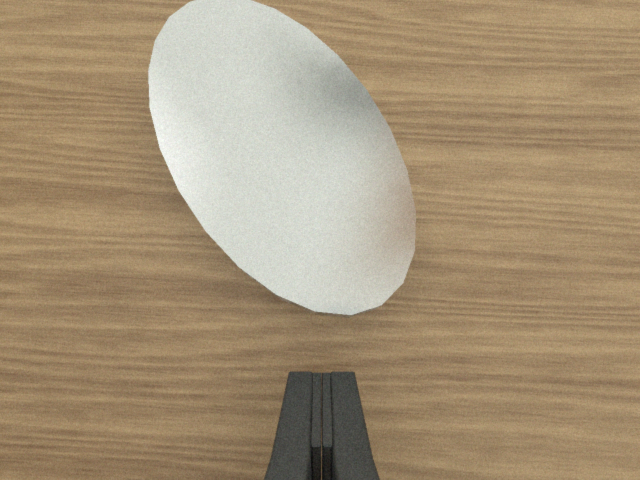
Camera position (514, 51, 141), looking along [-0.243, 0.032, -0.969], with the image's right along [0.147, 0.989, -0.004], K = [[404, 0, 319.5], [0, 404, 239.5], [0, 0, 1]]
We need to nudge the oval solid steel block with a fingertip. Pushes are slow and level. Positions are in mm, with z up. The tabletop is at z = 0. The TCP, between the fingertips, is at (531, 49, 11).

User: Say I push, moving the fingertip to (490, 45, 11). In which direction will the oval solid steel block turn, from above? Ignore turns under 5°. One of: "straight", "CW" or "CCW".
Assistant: straight
